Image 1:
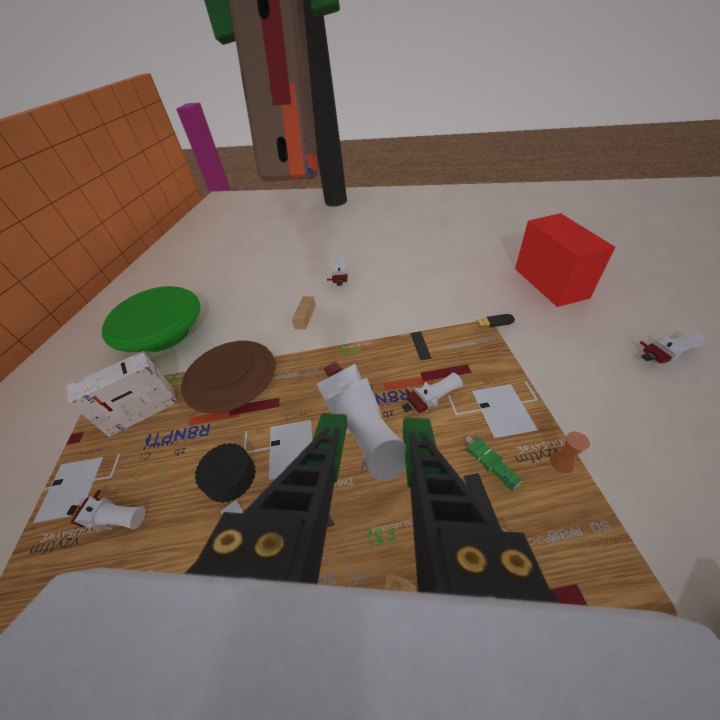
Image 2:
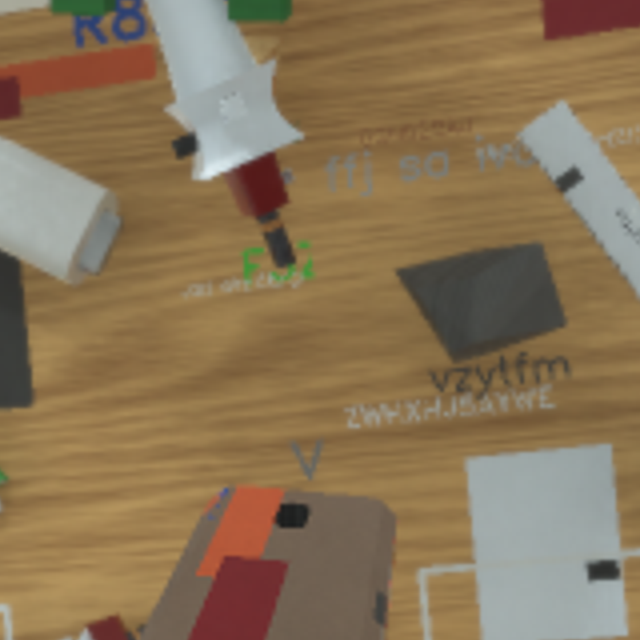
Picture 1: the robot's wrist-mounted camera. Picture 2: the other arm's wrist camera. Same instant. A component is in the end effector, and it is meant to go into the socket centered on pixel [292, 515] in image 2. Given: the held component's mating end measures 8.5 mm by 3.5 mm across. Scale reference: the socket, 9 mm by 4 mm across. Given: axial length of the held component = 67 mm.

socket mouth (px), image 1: [282, 149]
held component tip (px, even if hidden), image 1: [331, 372]
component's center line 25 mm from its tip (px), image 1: [347, 397]
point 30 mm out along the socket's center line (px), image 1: [258, 143]
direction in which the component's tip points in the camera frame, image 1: [-0.36, -0.41, 0.84]
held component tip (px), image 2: [286, 264]
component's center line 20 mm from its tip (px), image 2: [245, 159]
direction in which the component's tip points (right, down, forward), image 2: [0.39, 0.88, 0.27]
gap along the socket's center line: 12.4 mm
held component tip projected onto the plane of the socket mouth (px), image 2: [282, 331]
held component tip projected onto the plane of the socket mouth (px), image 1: [334, 360]
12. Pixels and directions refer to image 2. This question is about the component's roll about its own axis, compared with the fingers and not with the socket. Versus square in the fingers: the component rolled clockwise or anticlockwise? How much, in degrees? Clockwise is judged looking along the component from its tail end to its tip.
21.1° anticlockwise
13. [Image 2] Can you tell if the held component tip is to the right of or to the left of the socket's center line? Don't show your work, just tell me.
left
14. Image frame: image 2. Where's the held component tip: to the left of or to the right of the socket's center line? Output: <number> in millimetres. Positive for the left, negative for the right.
3.0
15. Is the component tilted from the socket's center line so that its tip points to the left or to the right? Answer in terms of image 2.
right
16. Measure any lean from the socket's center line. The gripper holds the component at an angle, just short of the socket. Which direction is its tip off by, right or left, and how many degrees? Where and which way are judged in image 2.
Right, 24.3 degrees
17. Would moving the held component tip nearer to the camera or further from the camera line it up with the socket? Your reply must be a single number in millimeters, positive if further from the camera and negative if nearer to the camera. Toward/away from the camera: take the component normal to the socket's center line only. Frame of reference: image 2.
-97.6
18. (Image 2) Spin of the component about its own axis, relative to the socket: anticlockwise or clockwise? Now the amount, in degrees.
16.9° anticlockwise
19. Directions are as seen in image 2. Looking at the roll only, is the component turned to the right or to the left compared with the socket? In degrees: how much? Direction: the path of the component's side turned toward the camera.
16.9° right
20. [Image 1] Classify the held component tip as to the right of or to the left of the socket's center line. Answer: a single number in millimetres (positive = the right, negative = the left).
17.9
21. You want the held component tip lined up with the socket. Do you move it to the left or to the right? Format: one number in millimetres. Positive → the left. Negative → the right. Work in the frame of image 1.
17.9
